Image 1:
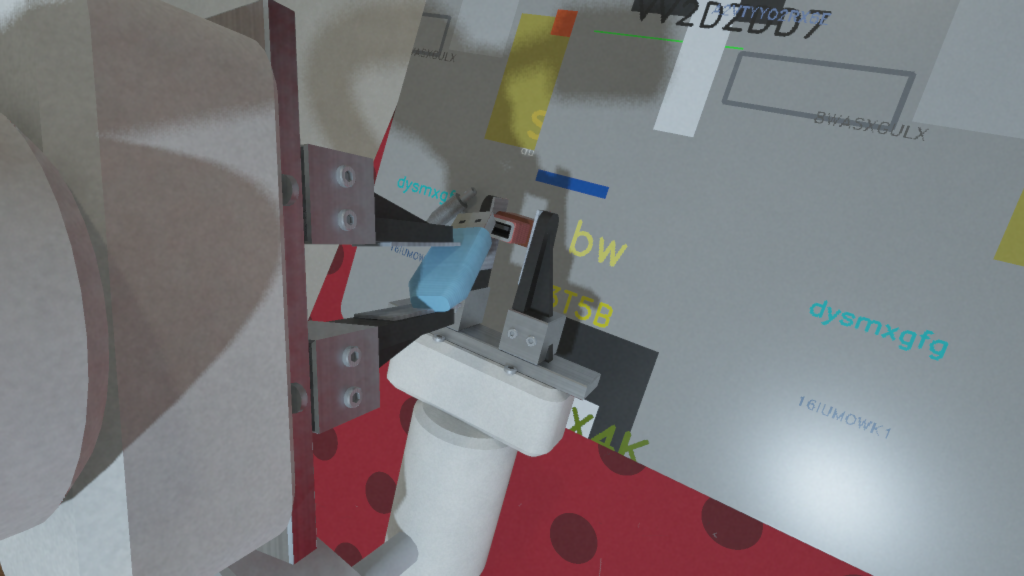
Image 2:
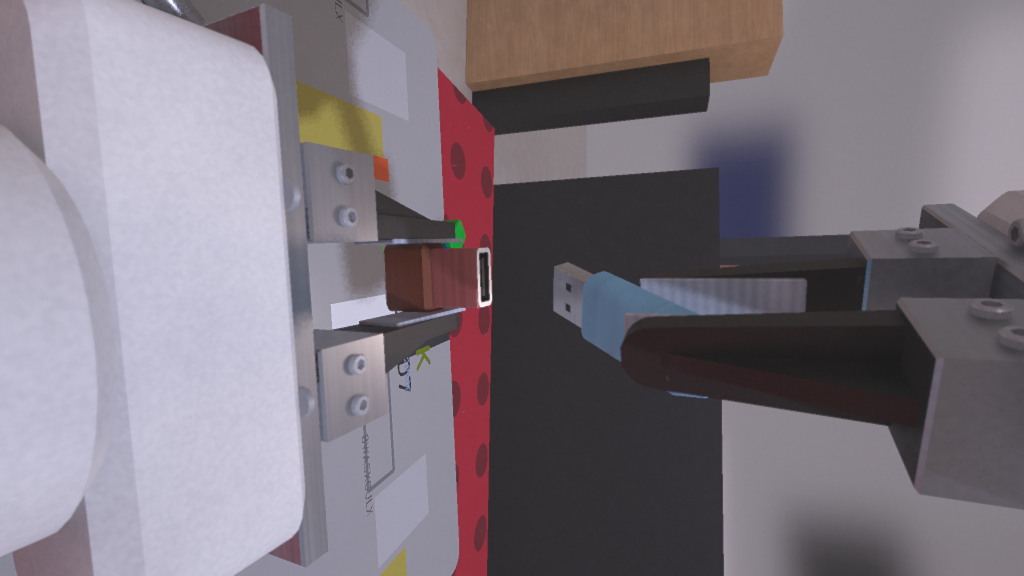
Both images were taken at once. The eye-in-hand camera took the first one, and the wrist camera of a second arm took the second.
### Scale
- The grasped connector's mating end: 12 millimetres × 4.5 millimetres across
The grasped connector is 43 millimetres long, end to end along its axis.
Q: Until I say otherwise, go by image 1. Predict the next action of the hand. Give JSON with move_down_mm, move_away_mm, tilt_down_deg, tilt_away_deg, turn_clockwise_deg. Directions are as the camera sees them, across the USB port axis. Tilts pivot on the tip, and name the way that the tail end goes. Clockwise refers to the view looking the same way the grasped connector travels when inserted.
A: {"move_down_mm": 2.7, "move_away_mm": 3.1, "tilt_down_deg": -32, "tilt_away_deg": 14, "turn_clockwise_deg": 17}

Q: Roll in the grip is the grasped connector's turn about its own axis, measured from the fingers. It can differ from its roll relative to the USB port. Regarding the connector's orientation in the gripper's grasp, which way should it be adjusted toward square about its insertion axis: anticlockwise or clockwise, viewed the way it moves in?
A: Clockwise
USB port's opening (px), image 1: x=495, y=227
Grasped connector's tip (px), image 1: x=476, y=218
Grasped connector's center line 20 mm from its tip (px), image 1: x=457, y=253
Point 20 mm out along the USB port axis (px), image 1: x=466, y=225
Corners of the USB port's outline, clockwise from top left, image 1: x=482, y=216, x=511, y=225, x=508, y=239, x=479, y=229
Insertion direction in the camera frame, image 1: [0.44, -0.08, 0.90]
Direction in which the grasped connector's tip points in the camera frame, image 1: [0.22, -0.61, 0.76]
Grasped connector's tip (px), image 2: x=560, y=286
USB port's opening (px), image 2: x=484, y=277
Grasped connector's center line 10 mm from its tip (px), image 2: x=588, y=302
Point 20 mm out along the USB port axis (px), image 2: x=559, y=277
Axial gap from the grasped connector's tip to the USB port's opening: 18.9 mm
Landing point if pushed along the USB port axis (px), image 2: x=490, y=286
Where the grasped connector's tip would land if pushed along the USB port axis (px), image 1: x=503, y=220

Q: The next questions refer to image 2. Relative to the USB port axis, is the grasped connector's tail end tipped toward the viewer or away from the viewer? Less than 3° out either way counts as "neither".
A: Toward

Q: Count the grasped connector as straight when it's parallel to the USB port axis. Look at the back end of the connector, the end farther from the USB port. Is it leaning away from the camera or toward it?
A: Toward it

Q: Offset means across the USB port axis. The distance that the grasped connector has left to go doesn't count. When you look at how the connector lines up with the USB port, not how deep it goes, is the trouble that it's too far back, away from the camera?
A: Yes

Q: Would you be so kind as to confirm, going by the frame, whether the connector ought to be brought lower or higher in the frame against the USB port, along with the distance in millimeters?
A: Higher, 2.3 mm

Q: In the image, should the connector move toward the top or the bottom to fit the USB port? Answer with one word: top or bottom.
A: top
